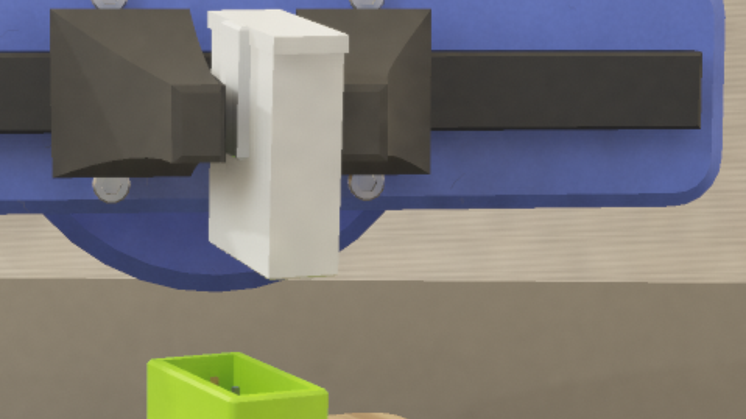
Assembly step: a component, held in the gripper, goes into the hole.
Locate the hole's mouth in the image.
(235, 374)
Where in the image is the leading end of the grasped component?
(271, 259)
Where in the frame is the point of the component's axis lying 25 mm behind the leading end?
(276, 48)
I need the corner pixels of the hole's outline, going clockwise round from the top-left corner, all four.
(162, 360), (233, 354), (312, 388), (238, 395)
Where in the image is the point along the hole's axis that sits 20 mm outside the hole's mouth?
(236, 199)
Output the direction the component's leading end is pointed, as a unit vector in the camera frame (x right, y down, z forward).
[-0.04, 0.97, 0.23]
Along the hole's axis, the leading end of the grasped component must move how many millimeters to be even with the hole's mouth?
11 mm
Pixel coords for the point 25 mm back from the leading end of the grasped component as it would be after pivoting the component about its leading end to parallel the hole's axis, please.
(272, 47)
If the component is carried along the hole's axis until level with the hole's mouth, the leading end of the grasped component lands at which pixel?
(271, 351)
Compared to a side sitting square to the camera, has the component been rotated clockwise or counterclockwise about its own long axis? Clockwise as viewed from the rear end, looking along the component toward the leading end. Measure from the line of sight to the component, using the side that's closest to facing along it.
counterclockwise
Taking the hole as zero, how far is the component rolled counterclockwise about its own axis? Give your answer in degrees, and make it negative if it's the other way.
-5
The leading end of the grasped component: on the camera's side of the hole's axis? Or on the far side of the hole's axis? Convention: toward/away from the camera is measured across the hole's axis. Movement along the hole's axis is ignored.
far side
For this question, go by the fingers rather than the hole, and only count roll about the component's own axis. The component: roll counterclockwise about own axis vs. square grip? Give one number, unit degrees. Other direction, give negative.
14
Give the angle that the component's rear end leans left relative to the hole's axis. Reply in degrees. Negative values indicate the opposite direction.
-1
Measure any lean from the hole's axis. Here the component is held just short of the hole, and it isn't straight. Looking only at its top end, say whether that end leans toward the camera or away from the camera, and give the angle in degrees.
Toward the camera, 3°
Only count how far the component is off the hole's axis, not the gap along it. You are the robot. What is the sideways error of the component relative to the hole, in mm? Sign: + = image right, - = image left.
+4 mm
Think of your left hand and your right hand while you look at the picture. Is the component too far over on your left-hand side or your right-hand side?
It's too far over on the right-hand side.
